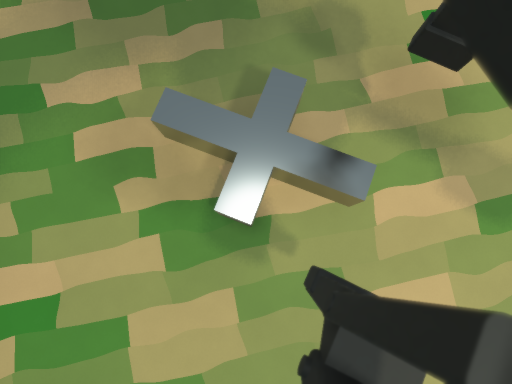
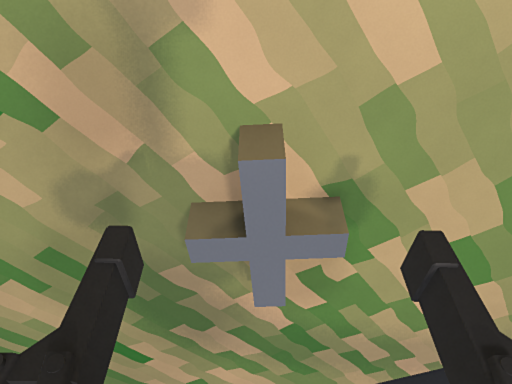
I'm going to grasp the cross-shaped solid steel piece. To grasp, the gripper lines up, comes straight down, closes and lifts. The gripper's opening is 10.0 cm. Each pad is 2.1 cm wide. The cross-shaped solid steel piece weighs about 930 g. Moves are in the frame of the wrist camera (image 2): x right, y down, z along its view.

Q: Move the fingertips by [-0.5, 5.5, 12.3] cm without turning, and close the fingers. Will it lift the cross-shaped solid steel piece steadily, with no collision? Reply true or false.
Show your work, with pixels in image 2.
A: Open fingertips: [188, 297] and [328, 298]
Their height above the table: 1.9 cm
Way in: clear.
The fingers overlap it by 1.0 cm from their tips.
Width at the pads: 2.0 cm
Once gripped, the pads press on it head-on.
Weight: about 930 g
Center of mass: [266, 229], 6.2 cm horizontally from the middle of where it's gripped
That's more twist than the pads can resist.
Answer: false

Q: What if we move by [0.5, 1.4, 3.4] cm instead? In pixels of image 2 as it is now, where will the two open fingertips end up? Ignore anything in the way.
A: [174, 264] and [388, 267]

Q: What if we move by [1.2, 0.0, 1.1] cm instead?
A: [177, 242] and [426, 245]
